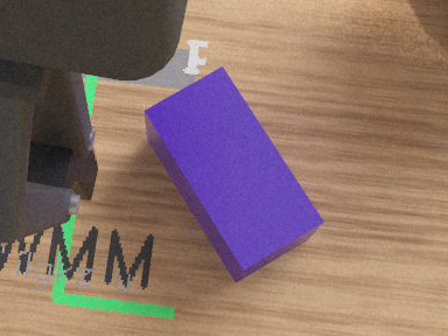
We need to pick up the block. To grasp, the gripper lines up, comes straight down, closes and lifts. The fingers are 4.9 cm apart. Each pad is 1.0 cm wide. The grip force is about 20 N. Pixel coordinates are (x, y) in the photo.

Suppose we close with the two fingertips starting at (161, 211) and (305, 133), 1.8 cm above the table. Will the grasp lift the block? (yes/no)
yes
